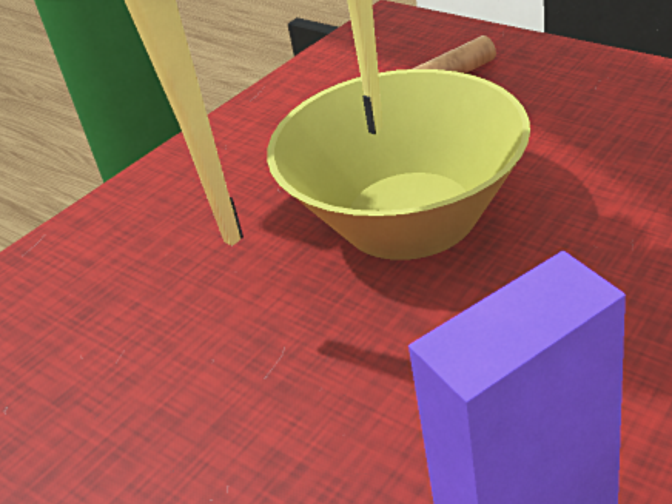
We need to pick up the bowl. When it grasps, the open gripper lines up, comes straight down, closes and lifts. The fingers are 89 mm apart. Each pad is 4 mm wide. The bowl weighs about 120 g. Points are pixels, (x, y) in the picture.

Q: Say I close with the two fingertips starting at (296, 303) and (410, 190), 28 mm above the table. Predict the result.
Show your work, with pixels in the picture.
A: Way in: clear.
The fingers overlap it by 24 mm from their tips.
Width at the pads: 18 mm
Once gripped, the pads press on it about 25° from head-on.
Weight: about 120 g
Center of mass: (405, 180), 57 mm horizontally from the middle of where it's gripped
That's more twist than the pads can resist.
Answer: It swings in the fingers, since they grip too far from its center of mass.
